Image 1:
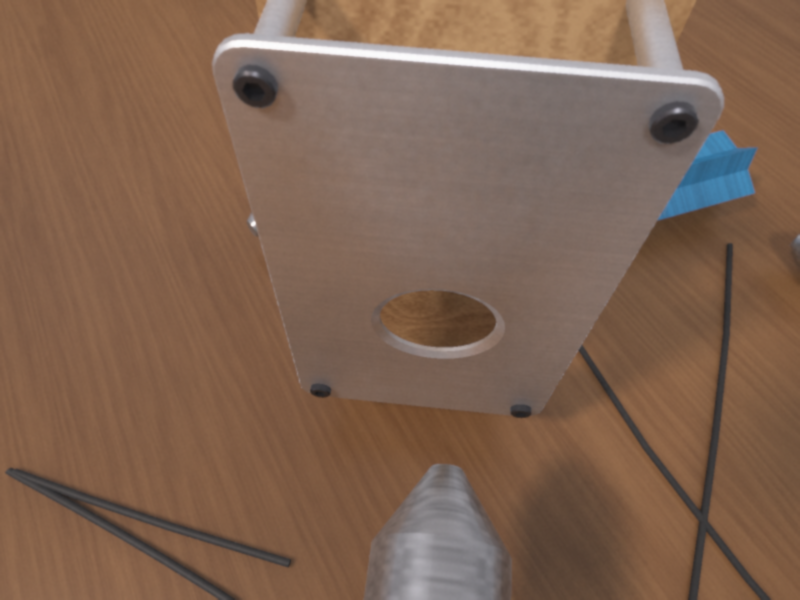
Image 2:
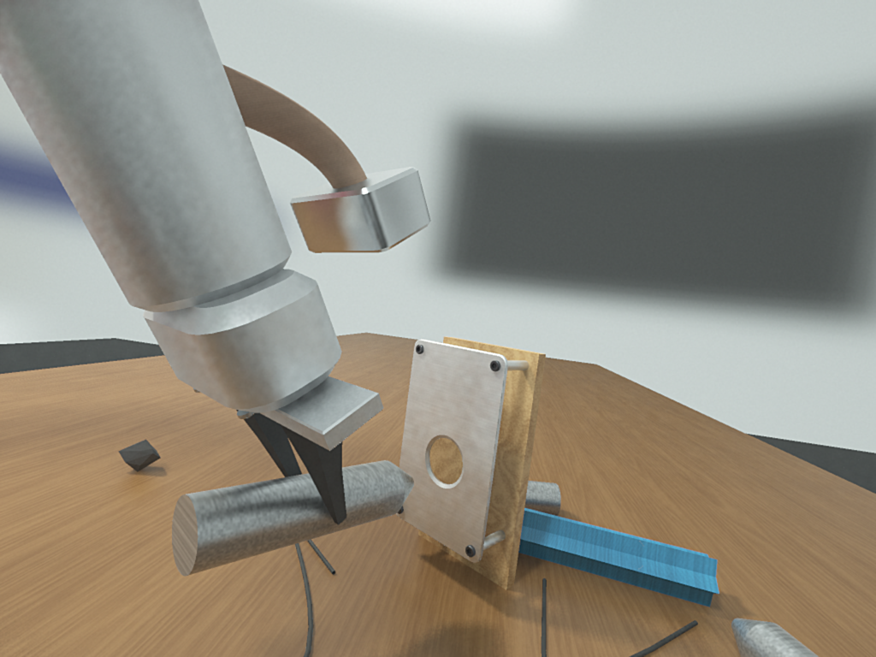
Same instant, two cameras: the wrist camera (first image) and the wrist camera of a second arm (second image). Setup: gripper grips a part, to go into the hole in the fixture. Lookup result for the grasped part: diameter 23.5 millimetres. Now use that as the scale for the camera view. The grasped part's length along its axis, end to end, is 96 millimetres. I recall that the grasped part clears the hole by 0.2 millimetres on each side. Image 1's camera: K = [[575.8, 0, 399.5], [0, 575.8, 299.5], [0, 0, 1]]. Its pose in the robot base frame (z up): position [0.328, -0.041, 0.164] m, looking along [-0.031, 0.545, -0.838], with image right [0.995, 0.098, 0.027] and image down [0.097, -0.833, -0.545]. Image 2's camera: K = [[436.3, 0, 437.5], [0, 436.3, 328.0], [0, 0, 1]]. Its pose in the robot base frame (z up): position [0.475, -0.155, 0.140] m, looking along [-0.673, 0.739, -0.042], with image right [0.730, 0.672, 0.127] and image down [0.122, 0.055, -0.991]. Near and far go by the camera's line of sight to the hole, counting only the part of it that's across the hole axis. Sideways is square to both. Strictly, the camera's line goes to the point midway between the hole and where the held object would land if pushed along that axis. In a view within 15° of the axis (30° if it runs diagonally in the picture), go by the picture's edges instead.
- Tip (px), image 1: (446, 469)
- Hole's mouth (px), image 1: (437, 327)
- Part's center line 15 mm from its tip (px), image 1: (440, 557)
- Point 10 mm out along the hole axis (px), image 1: (433, 371)
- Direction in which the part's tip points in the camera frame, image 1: [0.12, -0.81, 0.57]
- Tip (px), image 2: (409, 482)
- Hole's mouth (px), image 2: (443, 461)
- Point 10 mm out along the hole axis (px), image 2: (430, 464)
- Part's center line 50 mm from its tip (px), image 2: (315, 504)
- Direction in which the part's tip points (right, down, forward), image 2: [0.68, 0.09, 0.73]
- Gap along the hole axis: 27.6 mm
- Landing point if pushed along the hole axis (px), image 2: (448, 471)
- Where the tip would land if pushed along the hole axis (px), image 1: (453, 338)

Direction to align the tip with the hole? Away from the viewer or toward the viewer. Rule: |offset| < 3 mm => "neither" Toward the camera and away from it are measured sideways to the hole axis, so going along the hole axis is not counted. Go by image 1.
Toward

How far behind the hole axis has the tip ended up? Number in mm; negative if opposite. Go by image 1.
4.2

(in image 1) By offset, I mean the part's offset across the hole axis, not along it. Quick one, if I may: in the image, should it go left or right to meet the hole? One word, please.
left

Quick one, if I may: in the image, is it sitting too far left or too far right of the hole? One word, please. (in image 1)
right

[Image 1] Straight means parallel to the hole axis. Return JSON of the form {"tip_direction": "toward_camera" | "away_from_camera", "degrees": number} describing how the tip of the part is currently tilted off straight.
{"tip_direction": "away_from_camera", "degrees": 1.8}

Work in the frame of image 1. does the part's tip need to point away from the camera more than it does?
no

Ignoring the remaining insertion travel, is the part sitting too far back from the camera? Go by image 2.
No.

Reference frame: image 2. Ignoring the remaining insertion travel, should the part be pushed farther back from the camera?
Yes.
